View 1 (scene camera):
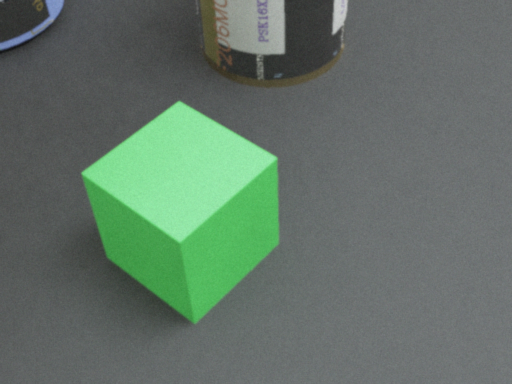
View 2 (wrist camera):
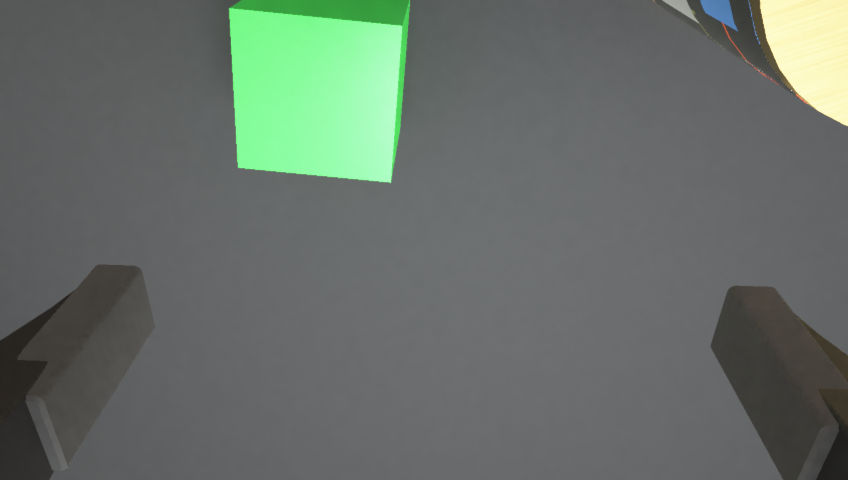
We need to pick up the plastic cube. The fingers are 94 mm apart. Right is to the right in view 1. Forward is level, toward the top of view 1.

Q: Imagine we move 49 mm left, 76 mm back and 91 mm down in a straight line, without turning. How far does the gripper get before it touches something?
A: All the way
